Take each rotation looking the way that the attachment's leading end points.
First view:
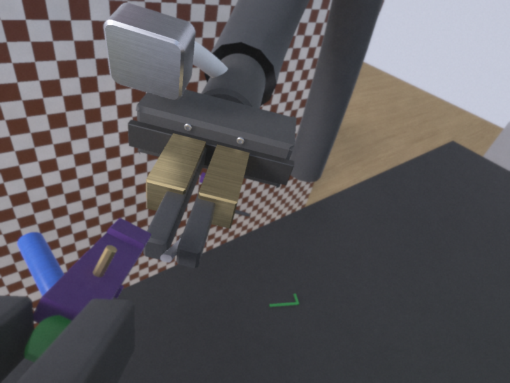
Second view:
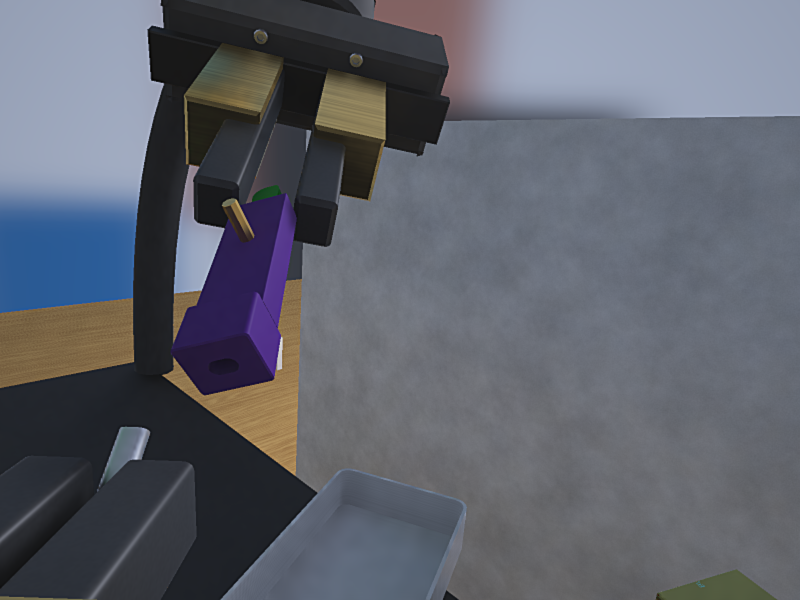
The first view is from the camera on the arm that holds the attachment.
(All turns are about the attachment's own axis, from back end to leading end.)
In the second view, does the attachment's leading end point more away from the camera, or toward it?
toward

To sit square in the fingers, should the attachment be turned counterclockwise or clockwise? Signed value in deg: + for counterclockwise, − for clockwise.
28
